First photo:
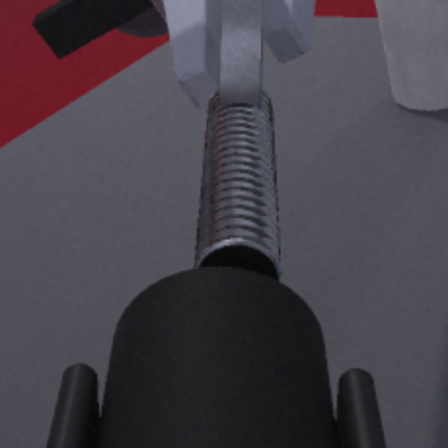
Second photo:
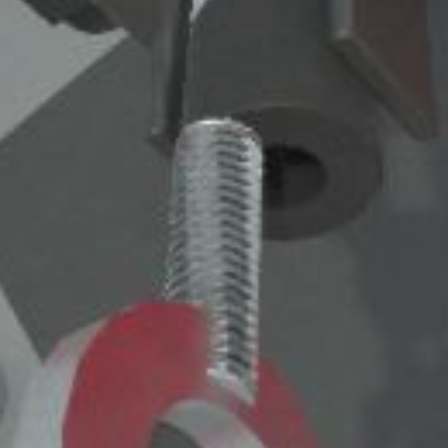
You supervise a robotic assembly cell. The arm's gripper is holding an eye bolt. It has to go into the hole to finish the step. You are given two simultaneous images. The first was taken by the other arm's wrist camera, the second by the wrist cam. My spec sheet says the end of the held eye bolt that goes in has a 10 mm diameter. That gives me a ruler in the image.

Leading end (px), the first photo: (237, 278)
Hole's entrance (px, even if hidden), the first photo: (218, 348)
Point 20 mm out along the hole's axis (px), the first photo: (221, 217)
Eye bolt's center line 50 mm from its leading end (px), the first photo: (241, 51)
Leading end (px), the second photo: (219, 145)
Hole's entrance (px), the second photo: (280, 177)
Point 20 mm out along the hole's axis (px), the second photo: (278, 314)
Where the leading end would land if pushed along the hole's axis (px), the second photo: (219, 140)
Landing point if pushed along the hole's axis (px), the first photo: (237, 285)
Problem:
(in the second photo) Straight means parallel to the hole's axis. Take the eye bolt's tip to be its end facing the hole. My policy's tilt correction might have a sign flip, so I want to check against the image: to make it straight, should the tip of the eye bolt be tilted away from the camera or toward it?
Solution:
The tip should be tilted away from the camera.
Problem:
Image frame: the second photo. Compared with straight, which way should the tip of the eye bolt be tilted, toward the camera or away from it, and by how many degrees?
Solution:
Away from the camera, 2°
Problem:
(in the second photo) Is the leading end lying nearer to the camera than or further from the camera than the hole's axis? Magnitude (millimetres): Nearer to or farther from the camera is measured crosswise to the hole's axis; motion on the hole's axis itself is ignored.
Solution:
Nearer, 5.9 mm
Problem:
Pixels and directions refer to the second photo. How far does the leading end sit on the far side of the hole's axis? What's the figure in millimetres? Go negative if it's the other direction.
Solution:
-5.9
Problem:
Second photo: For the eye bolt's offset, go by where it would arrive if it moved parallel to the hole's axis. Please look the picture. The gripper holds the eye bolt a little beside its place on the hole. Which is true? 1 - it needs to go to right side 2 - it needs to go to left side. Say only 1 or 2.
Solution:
1
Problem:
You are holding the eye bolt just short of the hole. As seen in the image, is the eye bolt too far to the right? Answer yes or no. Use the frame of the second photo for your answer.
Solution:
No
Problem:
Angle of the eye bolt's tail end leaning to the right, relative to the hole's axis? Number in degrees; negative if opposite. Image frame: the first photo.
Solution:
1
